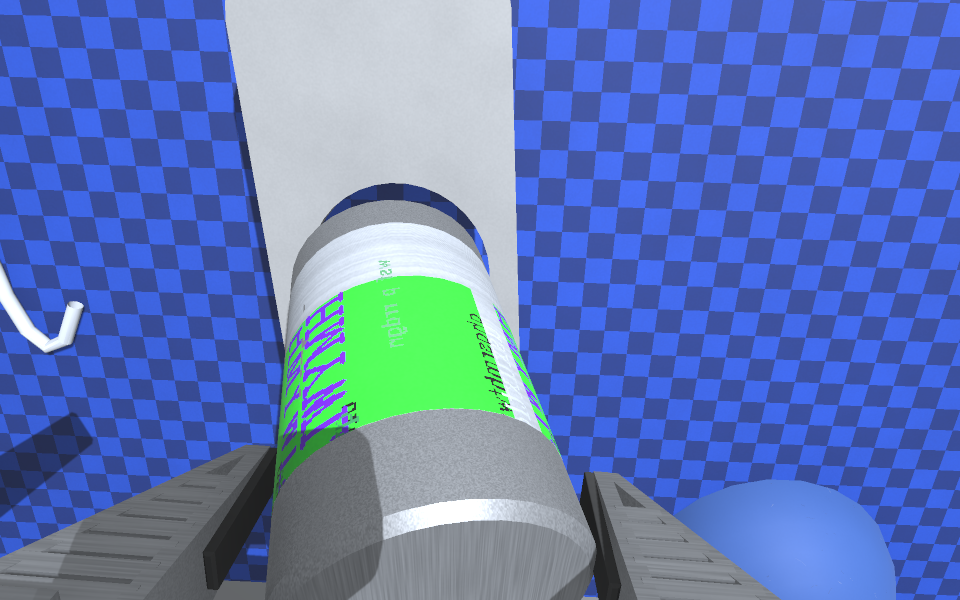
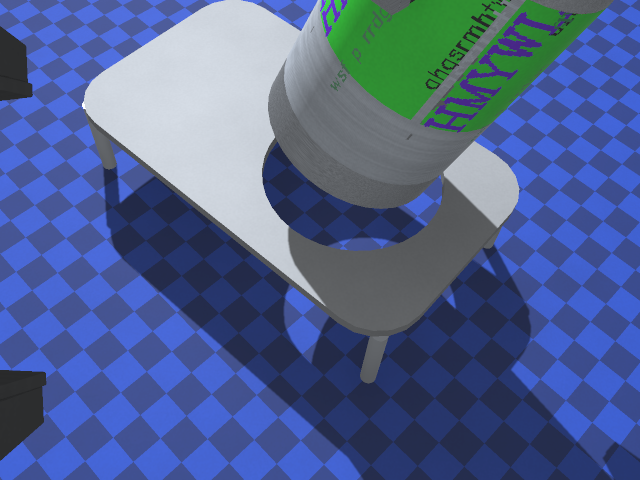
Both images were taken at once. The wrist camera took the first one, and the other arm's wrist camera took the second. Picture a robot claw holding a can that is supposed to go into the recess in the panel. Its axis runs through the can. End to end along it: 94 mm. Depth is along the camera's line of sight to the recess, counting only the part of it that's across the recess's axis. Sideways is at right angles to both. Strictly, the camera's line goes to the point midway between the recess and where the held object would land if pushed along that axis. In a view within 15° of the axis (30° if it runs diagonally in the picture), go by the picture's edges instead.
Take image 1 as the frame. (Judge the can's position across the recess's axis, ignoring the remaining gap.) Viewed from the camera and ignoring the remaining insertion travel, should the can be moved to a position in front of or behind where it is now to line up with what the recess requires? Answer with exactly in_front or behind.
behind
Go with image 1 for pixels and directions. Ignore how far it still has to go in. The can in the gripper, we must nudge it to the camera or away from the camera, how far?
Away from the camera, 2.4 mm.
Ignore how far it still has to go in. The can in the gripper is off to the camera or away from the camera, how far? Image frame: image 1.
To the camera, 2.4 mm.
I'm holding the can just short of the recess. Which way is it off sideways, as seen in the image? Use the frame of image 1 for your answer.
Left.
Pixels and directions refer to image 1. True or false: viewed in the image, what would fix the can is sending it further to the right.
True
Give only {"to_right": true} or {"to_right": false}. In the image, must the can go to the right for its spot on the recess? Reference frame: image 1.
{"to_right": true}
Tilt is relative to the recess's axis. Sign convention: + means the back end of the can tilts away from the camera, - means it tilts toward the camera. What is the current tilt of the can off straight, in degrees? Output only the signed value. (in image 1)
+8
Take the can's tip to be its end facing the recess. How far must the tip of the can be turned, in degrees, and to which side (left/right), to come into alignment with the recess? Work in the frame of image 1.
20 degrees, right
